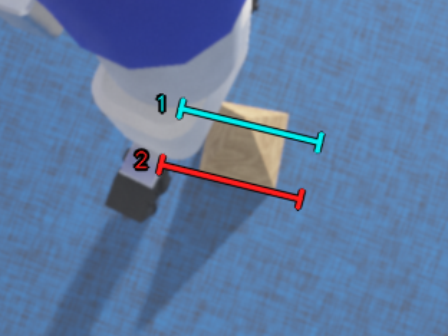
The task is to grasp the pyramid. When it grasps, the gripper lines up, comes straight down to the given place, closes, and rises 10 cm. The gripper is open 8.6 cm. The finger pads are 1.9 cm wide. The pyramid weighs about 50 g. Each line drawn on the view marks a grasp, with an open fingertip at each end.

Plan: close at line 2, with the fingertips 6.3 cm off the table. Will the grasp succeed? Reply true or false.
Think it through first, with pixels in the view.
Open fingertips: (160, 164) and (300, 199)
Way in: clear.
Between the pads: nothing. They close 2.0 cm to the side of it.
Answer: false
